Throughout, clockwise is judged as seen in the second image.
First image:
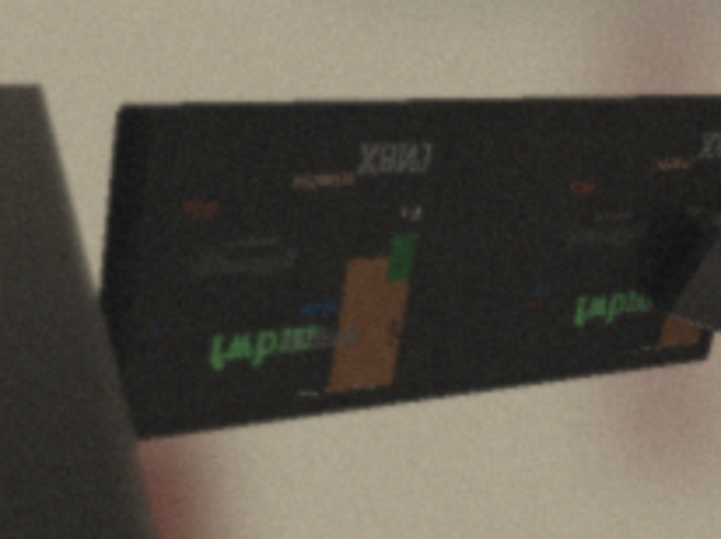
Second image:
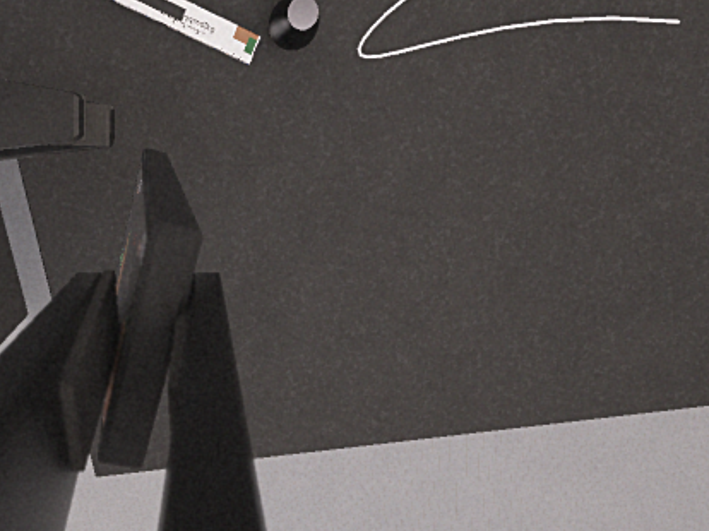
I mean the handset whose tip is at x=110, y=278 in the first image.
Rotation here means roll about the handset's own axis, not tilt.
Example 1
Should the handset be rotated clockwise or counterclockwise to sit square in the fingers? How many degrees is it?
15° counterclockwise
